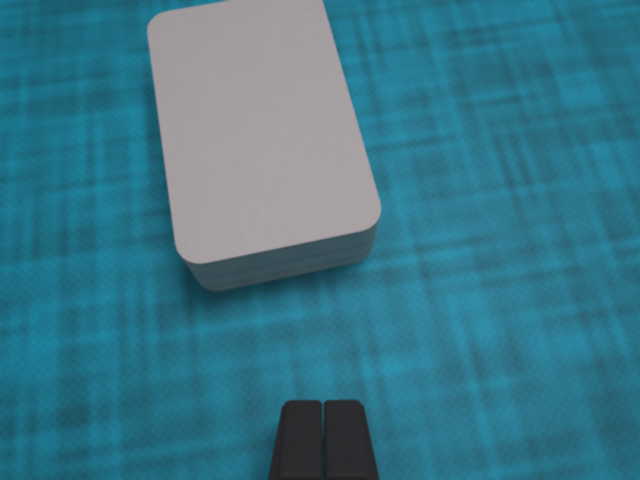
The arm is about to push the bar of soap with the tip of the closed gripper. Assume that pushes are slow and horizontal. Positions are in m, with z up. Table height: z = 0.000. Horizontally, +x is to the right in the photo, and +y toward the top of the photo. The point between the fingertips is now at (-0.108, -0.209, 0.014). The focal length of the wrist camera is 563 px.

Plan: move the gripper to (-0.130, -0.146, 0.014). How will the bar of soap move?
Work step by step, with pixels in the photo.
The push goes from (323, 426) to (240, 175).
In the photo, it goes mostly up.
The center of mass is at (260, 135). Projected to the push's height, it's at (259, 130).
The push's line passes left of the center of mass.
Pushing up, left of the center of mass, turns it clockwise.
Answer: It slides, and turns clockwise by about 15° (seen from above).
